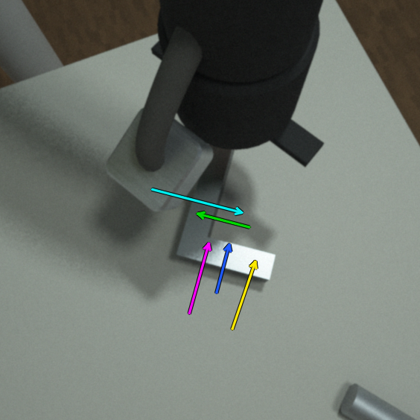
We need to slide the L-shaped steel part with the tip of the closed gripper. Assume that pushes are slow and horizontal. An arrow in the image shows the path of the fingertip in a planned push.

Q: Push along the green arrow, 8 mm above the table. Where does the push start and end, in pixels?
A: From (249, 227) to (197, 213)

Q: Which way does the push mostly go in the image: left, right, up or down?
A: left

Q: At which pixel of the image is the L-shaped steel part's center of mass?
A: (217, 216)

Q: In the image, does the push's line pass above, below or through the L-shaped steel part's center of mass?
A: Through it

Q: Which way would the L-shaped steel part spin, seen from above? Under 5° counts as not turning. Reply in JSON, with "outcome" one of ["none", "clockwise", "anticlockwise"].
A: {"outcome": "none"}
